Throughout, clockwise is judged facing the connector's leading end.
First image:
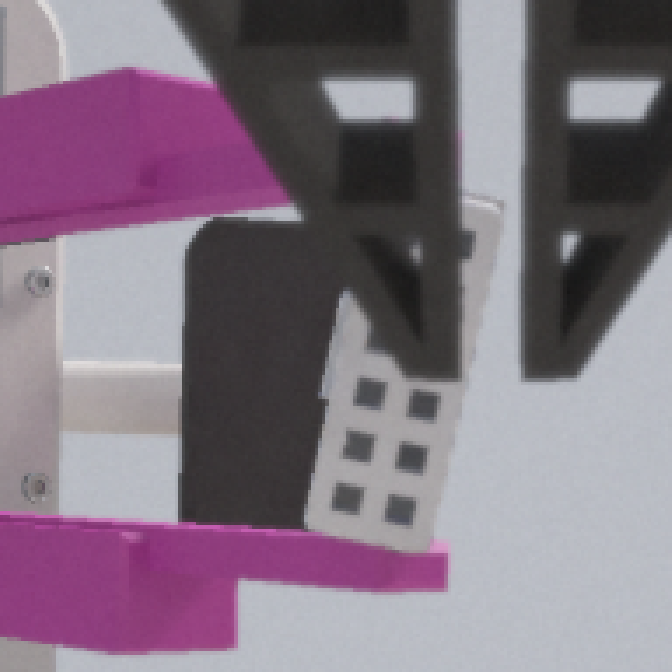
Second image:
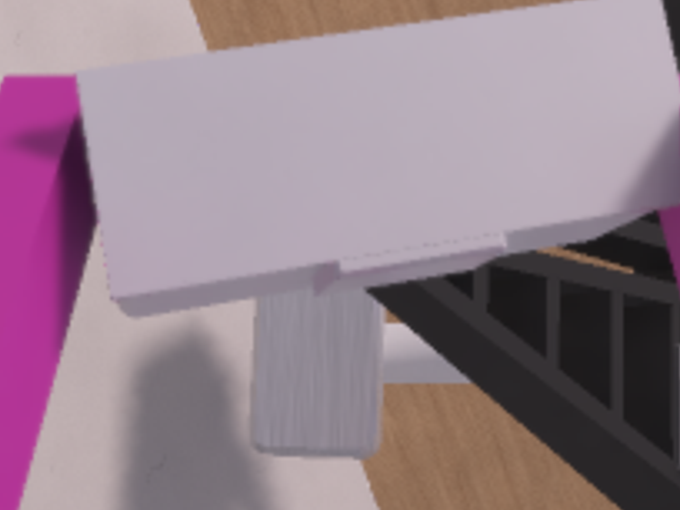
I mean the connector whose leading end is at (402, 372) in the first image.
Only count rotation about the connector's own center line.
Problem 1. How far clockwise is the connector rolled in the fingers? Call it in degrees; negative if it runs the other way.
11
